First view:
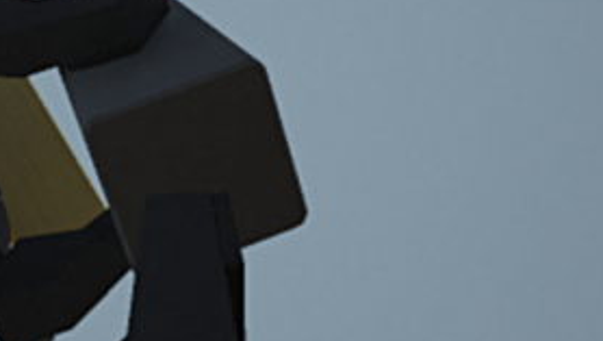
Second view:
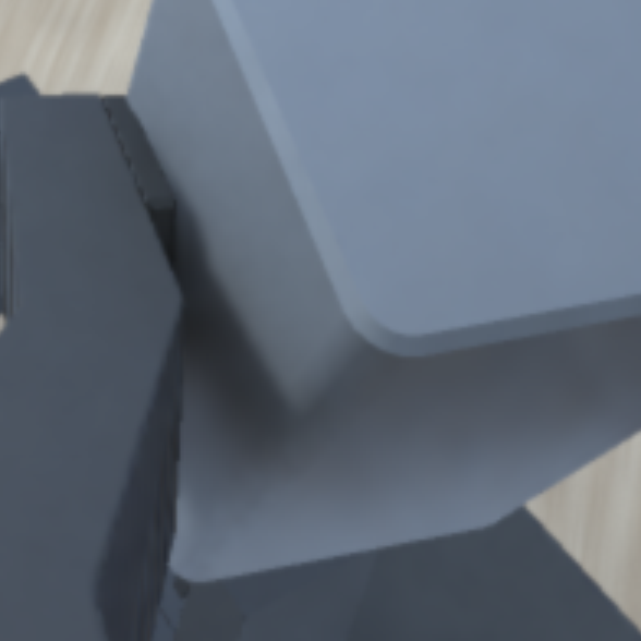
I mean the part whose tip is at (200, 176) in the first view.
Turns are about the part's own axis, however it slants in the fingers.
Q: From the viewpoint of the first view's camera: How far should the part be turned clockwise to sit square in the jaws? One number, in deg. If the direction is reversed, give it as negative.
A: -8.4

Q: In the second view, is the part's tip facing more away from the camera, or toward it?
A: away

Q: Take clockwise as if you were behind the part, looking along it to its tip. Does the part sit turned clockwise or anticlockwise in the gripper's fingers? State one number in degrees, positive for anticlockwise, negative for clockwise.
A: +8.4
